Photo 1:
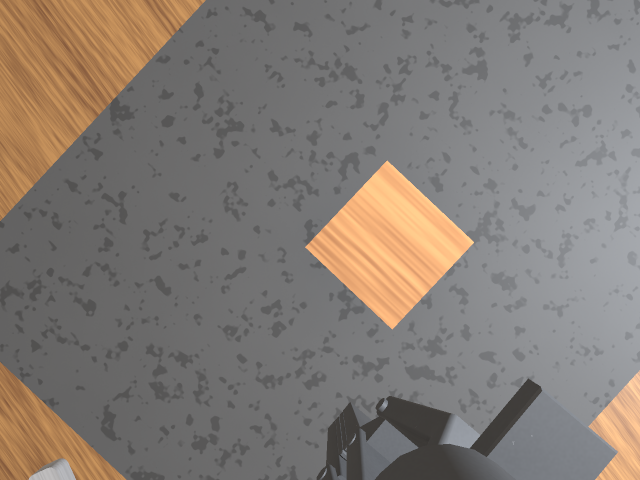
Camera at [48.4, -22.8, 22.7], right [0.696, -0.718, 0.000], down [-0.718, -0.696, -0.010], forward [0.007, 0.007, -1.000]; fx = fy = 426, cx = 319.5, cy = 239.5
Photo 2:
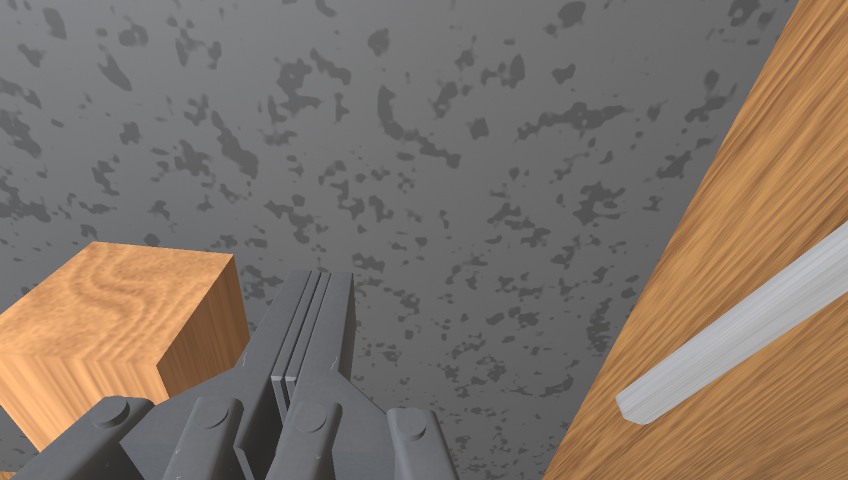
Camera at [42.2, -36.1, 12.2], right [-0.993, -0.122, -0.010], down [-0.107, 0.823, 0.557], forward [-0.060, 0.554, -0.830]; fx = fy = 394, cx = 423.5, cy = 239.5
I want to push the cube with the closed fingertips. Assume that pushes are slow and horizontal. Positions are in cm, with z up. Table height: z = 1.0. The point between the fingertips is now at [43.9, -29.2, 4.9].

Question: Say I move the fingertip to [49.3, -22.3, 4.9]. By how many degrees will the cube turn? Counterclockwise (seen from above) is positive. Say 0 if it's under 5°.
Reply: -28
